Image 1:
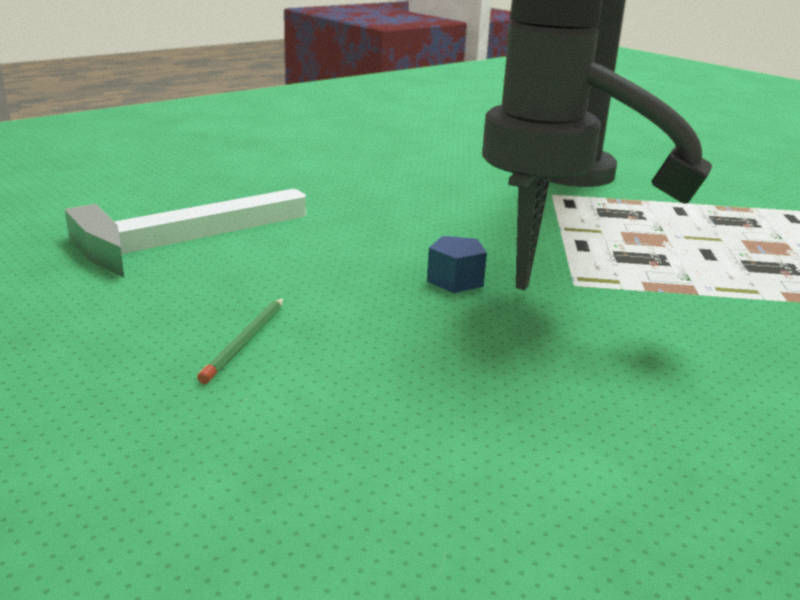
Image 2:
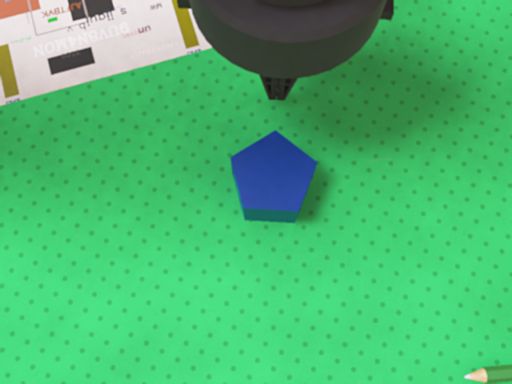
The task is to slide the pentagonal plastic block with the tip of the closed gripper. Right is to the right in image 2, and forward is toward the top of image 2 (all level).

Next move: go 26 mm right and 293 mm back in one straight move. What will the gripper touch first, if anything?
The pentagonal plastic block
